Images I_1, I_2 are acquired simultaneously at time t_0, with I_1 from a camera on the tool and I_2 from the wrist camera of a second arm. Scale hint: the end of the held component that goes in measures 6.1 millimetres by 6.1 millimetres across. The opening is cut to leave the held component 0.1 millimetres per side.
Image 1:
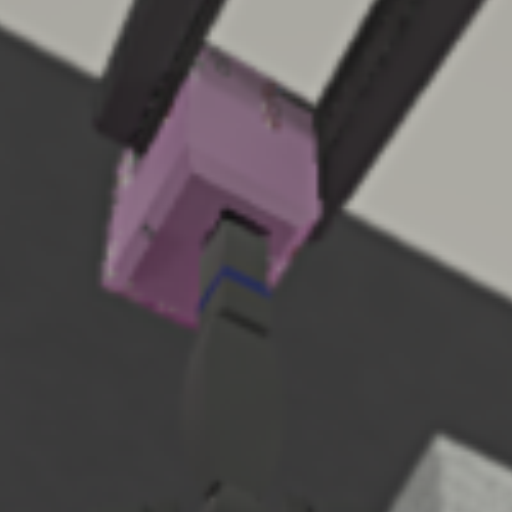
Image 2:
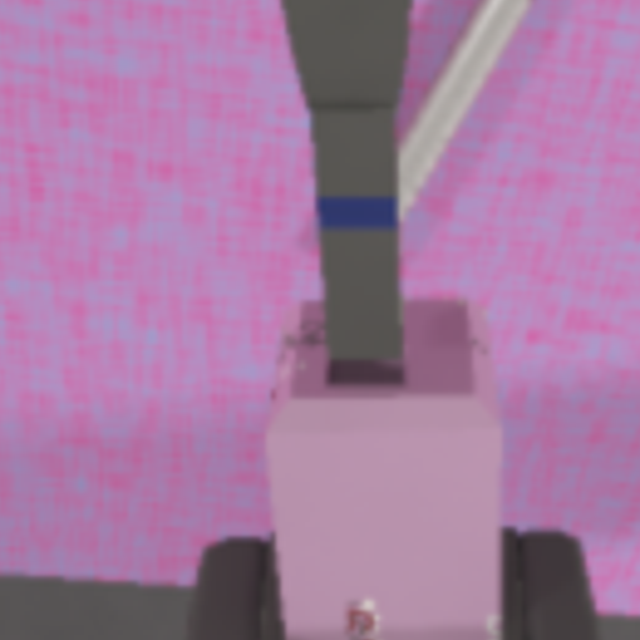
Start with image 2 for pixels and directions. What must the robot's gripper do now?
It's lined up and straight, so guide it straight in.

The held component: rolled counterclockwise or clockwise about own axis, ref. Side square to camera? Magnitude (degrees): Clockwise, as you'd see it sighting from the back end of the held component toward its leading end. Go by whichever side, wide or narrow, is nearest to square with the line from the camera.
Unclear from this view: probably between 10° clockwise and 21° counterclockwise. I'd look again from closer, or from another side.
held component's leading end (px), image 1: (234, 248)
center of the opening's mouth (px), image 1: (234, 239)
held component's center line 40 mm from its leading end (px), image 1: (233, 448)
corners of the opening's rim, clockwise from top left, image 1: (224, 207), (269, 231), (243, 269), (199, 247)
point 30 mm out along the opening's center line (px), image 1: (232, 381)
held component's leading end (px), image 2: (366, 343)
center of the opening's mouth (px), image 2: (367, 366)
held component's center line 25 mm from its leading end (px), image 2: (349, 20)
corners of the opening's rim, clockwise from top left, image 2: (331, 350), (406, 348), (406, 384), (327, 385)
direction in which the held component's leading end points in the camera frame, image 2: [-0.01, 0.80, 0.60]
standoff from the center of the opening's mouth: 2 mm
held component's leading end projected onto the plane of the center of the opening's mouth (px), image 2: (367, 367)
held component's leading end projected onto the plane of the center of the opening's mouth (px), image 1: (234, 239)
